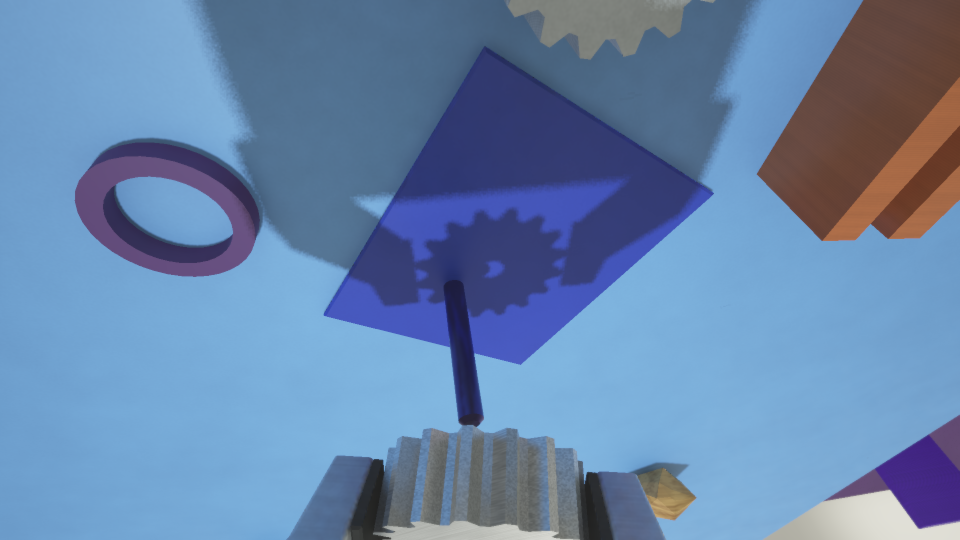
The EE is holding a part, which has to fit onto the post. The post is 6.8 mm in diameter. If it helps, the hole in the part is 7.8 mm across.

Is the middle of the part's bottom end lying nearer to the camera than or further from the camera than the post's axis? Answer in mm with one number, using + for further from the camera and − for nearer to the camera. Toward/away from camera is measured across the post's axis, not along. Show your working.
Leading end at [484, 461], post at [471, 424]
Gap along the axis ≈ 9.1 mm
Pushed straight on, it lands at [479, 427]
Its miss has a component of 3.6 px further from the camera
Scale that way ≈ 1.71 px/mm
Offset = 3.6 / 1.71 = 2.1 mm
Final answer: +2.1

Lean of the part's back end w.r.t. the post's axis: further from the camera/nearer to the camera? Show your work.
Leading end at [484, 461]
10 mm back along its center line: [482, 506]
If it were straight, that would be at [490, 505]
The difference has a component of 0.8 px further from the camera
At about 1.35 px/mm, that's 0.8 / 1.35 = 0.6 mm
Its back end leans asin(0.6 / 10) = 3° that way, so its leading end points nearer to the camera
Final answer: further

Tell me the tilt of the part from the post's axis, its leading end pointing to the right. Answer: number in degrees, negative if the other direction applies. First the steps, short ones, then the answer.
Leading end at [484, 461]
10 mm back along its center line: [482, 506]
If it were straight, that would be at [490, 505]
The difference has a component of 8.5 px to the left
At about 4.31 px/mm, that's 8.5 / 4.31 = 2.0 mm
Its back end leans asin(2.0 / 10) = 12° that way, so its leading end points to the right
Final answer: +12
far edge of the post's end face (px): [472, 428]
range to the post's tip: 12.3 cm
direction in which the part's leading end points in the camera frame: [0.06, -0.77, 0.64]
